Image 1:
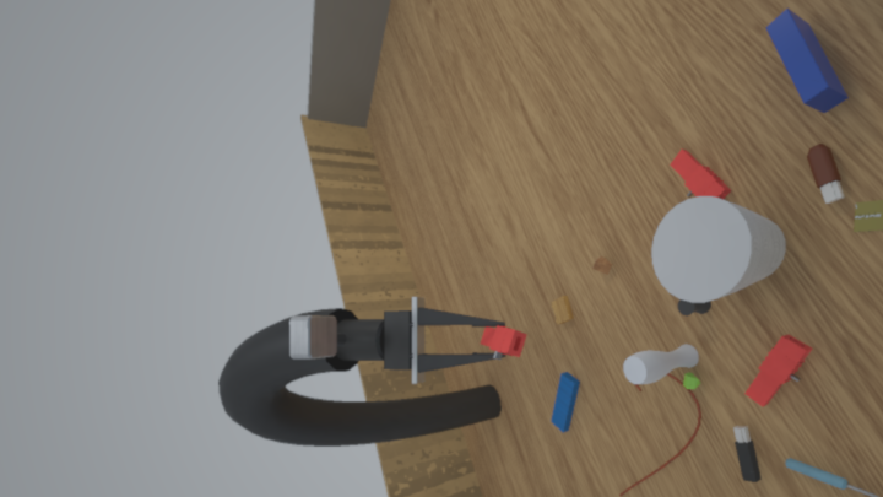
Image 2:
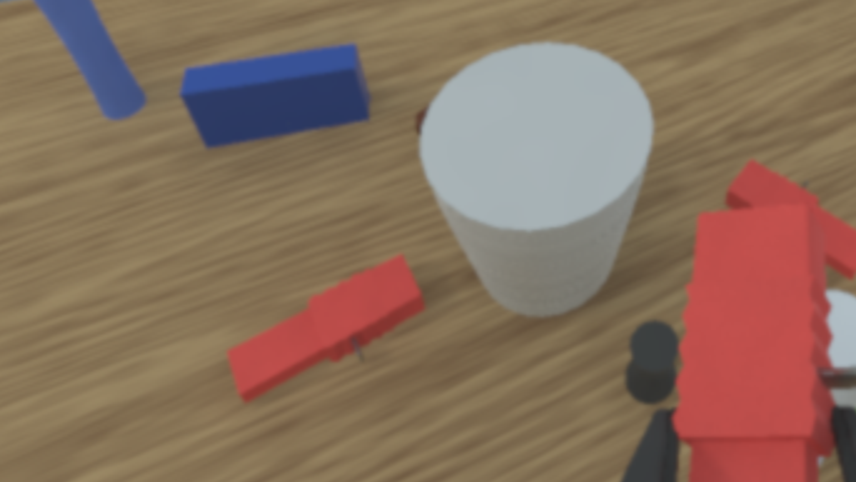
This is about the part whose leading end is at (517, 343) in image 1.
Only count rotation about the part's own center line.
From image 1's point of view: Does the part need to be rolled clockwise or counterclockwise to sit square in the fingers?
counterclockwise
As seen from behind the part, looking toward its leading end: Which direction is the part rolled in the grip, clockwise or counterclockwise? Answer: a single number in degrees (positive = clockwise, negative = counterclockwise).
-18.8
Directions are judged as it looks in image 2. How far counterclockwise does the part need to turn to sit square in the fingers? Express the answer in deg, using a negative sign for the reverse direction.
-18.8
